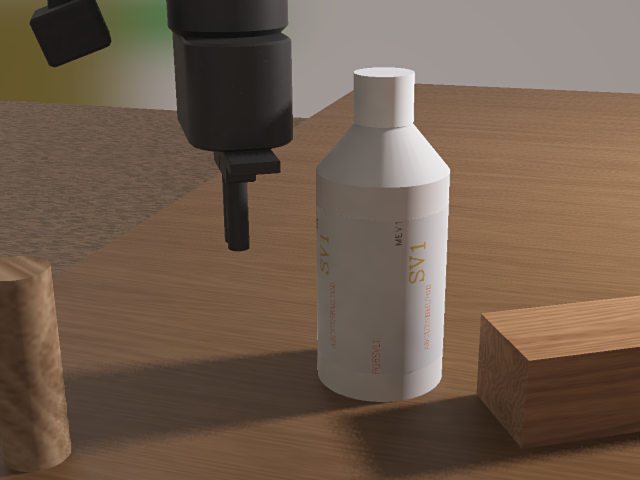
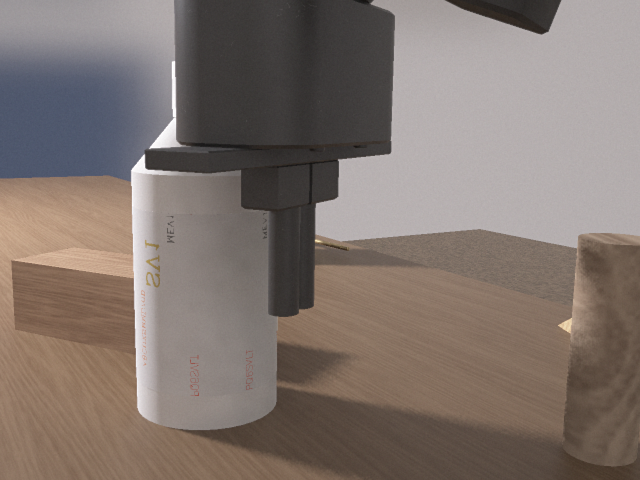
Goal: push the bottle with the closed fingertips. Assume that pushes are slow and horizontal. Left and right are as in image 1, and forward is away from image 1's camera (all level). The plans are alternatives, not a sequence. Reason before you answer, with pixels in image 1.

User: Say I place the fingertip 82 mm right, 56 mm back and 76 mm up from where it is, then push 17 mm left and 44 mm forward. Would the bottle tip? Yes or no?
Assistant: Center of mass: (381, 256)
Path: (409, 121) to (365, 102)
The push is 138 mm up, and the edge of the base is 32 mm past the center of mass.
Tipping takes table friction over about 0.2, and most tables have more.
Answer: Yes

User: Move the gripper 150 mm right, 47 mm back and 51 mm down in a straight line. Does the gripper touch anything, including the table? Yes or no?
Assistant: Path of the gripper's tip: (237, 243) to (539, 371)
Height above the table: 62 mm to 12 mm
After 22 mm, the body of the gripper hits the bottle at (335, 152).
Answer: Yes
